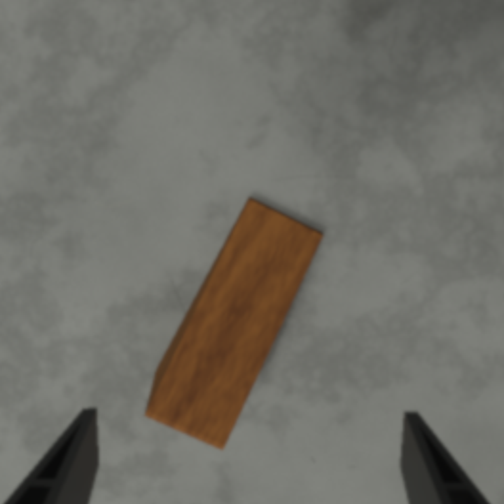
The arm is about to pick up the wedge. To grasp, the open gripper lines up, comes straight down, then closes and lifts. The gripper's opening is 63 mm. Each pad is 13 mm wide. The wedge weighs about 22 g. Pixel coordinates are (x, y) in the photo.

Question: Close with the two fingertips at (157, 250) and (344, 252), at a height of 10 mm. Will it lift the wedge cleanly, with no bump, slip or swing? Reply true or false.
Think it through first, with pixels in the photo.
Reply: Way in: clear.
The fingers overlap it by 3 mm from their tips.
They meet a corner or a slope.
That's too steep for friction to hold.
Answer: false
